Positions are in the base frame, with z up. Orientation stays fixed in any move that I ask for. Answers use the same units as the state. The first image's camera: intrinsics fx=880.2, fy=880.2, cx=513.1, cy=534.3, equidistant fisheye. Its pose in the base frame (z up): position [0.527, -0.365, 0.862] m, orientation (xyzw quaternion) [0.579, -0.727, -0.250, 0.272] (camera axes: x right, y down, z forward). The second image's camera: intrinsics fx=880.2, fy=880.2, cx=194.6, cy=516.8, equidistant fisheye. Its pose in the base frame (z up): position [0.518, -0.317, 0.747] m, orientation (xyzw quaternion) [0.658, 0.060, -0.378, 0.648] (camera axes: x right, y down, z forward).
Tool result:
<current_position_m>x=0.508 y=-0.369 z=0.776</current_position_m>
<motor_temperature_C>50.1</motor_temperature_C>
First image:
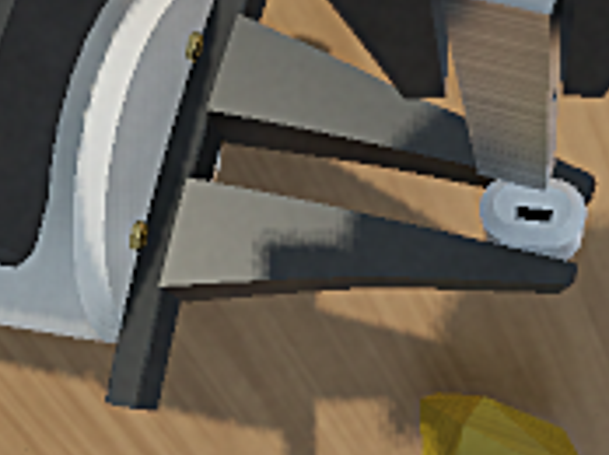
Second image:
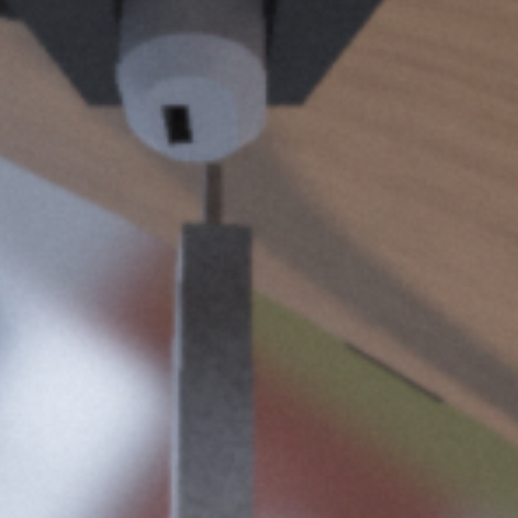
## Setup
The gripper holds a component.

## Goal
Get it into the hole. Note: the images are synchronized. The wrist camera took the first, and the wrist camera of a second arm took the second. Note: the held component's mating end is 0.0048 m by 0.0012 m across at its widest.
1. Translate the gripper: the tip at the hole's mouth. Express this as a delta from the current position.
x=-0.007 y=-0.002 z=-0.003
